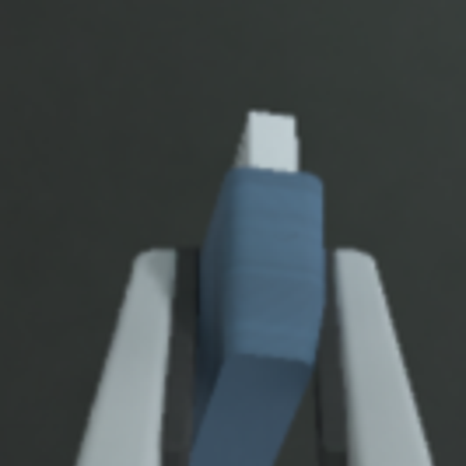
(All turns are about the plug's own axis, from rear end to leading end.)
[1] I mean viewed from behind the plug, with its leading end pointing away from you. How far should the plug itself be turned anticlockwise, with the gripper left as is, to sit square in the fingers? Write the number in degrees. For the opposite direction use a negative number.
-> 11
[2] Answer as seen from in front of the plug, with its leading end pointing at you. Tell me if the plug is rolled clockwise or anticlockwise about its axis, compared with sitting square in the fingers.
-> anticlockwise
